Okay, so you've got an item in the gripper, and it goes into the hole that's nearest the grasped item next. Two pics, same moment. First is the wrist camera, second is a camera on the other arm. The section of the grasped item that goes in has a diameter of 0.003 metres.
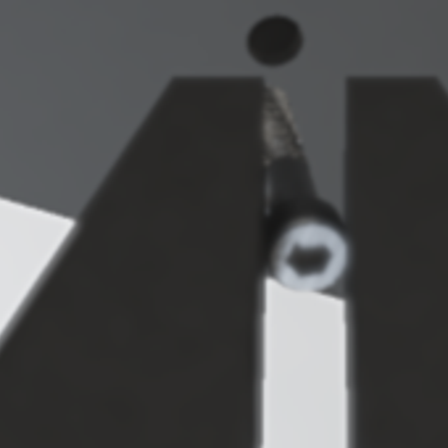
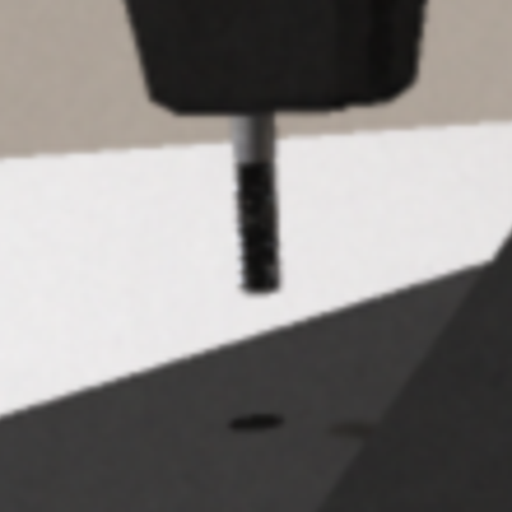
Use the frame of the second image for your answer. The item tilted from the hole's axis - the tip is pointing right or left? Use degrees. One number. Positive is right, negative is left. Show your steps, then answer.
Tip at [260, 290]
10 mm back along its center line: [254, 143]
If it were straight, that would be at [248, 143]
The difference has a component of 5.7 px right
At about 15.44 px/mm, that's 5.7 / 15.44 = 0.4 mm
Its back end leans asin(0.4 / 10) = 2° that way, so its tip points left
So: -2
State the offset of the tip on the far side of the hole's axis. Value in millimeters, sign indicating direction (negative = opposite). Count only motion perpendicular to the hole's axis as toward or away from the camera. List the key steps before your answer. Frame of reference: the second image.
The second image: tip at [260, 290], hole at [256, 422]
The first image: tip at [264, 105], hole at [275, 41]
Let g be the gap along the axis, d the offset away from the second image's camera, and s the offset to the right in the second image
s ≈ 0.9 mm
In the second image it looks 8.8 mm out along the axis: 0.96 g + 0.28 d = 8.8
In the first image it looks -1.8 mm across the axis (right is positive): -0.99 d - 0.15 s = -1.8
Solving: g = 8.7 mm, d = 1.7 mm
So: 1.7
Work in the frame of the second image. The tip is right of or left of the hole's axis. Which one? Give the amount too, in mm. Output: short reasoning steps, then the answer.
Tip at [260, 290], hole at [256, 422]
Gap along the axis ≈ 8.7 mm
Pushed straight in, it lands at [270, 414]
Its miss has a component of 14.4 px right
Scale that way ≈ 15.23 px/mm
Offset = 14.4 / 15.23 = 0.9 mm
So: 0.9 mm right
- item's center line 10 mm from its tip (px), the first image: [287, 185]
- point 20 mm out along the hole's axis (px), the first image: [325, 203]
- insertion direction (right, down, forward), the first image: [-0.15, -0.54, 0.83]
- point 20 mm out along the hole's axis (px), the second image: [232, 130]
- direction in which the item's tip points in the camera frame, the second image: [-0.01, 0.97, 0.23]
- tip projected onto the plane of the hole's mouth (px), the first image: [245, 40]
